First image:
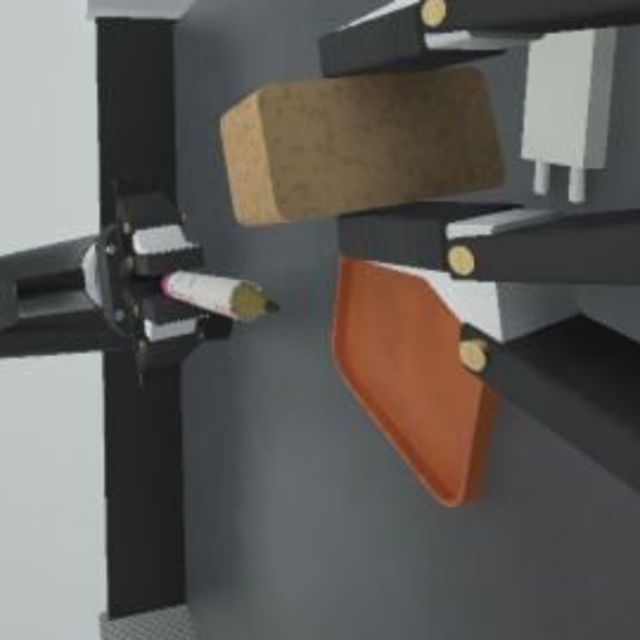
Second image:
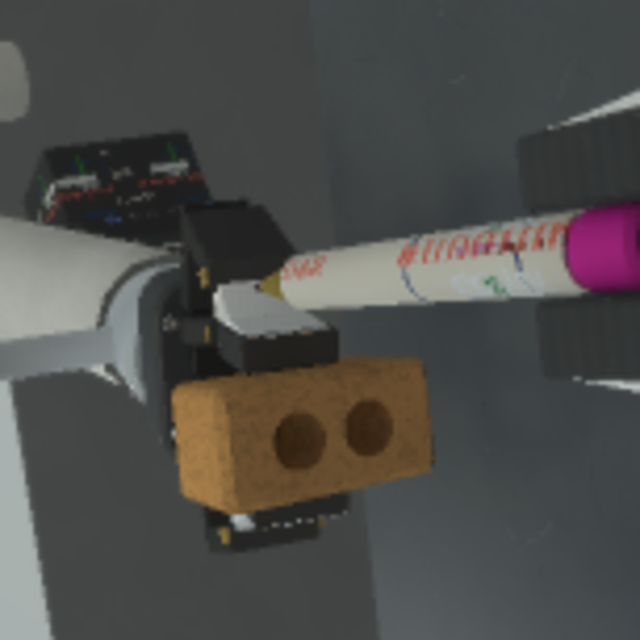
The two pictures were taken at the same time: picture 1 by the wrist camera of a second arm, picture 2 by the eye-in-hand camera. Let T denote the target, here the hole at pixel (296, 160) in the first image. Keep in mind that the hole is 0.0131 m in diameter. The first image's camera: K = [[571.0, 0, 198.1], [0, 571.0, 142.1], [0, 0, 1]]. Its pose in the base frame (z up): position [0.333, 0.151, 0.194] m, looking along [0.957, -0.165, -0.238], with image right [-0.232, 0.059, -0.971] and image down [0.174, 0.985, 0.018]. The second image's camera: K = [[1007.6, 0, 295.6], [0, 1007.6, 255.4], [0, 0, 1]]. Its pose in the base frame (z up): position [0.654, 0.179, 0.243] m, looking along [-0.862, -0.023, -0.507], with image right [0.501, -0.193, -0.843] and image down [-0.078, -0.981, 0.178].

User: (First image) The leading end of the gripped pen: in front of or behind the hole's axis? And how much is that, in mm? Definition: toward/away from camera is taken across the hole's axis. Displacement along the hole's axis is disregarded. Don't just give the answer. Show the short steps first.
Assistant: The first image: leading end at [278, 308], hole at [296, 160]
The second image: leading end at [255, 287], hole at [300, 441]
Let g be the gap along the axis, d the offset away from the first image's camera, and s the offset downward in the first image
s ≈ 35.3 mm
In the first image it looks 15.7 mm out along the axis: 0.45 g - 0.86 d + 0.25 s = 15.7
In the second image it looks -15.1 mm out along the axis: 0.48 g + 0.8 d - 0.37 s = -15.1
Solving: g = 4.8 mm, d = -5.5 mm
=> in front, 5.5 mm
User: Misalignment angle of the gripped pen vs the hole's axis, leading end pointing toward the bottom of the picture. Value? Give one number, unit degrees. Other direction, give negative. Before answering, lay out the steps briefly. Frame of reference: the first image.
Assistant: Leading end at [278, 308]
50 mm back along its center line: [215, 293]
If it were straight, that would be at [215, 293]
The difference has a component of 0.5 px toward the bottom of the picture
At about 3.19 px/mm, that's 0.5 / 3.19 = 0.2 mm
Its tail end leans asin(0.2 / 50) = 0° that way
=> 0
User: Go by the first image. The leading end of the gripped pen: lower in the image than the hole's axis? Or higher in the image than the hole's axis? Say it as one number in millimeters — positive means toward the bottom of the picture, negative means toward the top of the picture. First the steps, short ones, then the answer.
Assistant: Leading end at [278, 308], hole at [296, 160]
Gap along the axis ≈ 5.0 mm
Pushed straight in, it lands at [286, 311]
Its miss has a component of 150.1 px toward the bottom of the picture
Scale that way ≈ 4.26 px/mm
Offset = 150.1 / 4.26 = 35.2 mm
=> +35.2
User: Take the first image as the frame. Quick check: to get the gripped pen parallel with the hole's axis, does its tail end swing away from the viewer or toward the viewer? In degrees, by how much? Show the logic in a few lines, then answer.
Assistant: Leading end at [278, 308]
50 mm back along its center line: [215, 293]
If it were straight, that would be at [215, 293]
The difference has a component of 0.0 px away from the viewer
At about 2.96 px/mm, that's 0.0 / 2.96 = 0.0 mm
Its tail end leans asin(0.0 / 50) = 0° that way
=> 0 degrees
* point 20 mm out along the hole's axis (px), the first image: [265, 170]
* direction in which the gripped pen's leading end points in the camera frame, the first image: [0.27, -0.18, -0.95]
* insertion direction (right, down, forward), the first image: [0.27, -0.17, -0.95]
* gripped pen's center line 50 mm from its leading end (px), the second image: [385, 273]
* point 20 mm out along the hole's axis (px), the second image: [347, 450]
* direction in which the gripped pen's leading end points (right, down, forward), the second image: [-0.47, 0.07, 0.88]
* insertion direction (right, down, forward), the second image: [-0.47, 0.07, 0.88]
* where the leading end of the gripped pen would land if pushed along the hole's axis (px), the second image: [245, 288]
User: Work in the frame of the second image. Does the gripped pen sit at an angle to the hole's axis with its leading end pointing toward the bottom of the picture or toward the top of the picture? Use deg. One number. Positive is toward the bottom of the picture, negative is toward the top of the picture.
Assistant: 0
